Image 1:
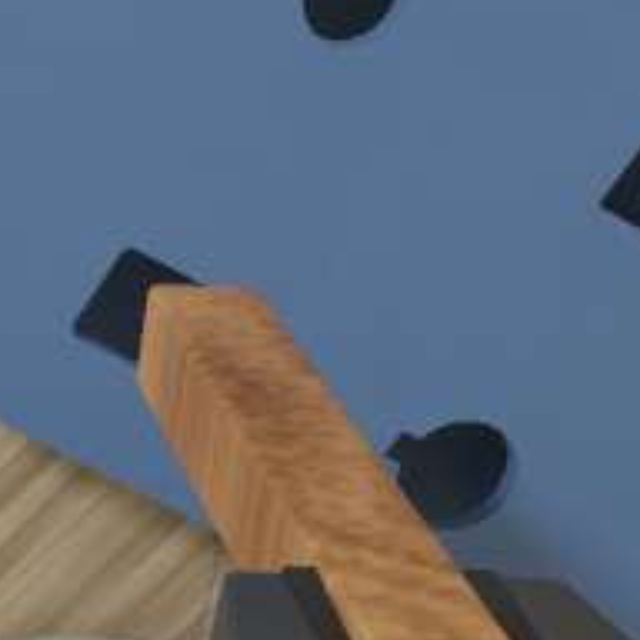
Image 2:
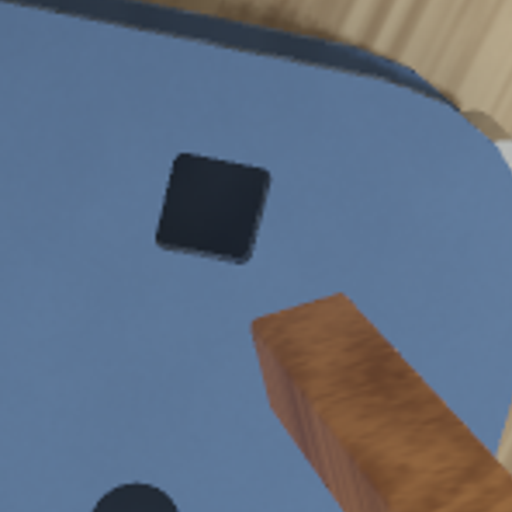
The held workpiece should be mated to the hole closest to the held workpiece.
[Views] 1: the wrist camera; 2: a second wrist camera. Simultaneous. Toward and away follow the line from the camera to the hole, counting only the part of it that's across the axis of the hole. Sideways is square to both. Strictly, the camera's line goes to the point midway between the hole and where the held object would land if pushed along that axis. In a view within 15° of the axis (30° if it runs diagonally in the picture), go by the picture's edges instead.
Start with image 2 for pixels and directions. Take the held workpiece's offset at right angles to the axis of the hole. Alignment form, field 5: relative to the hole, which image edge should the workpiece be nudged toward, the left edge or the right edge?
Left edge
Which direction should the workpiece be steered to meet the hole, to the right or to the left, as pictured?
It should be steered to the left.
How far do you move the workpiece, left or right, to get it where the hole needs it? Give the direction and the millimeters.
1.3 mm left
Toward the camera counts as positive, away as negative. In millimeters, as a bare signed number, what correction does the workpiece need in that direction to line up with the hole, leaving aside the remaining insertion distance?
6.8
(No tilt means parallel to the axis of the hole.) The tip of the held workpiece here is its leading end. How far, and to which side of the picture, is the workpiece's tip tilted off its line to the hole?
3.8° to the left
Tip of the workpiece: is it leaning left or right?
Left.
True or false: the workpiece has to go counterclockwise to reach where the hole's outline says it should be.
False.
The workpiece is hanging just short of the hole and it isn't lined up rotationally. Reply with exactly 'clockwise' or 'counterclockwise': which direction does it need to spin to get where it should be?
clockwise
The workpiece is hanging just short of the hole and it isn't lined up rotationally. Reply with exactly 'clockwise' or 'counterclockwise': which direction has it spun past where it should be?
counterclockwise
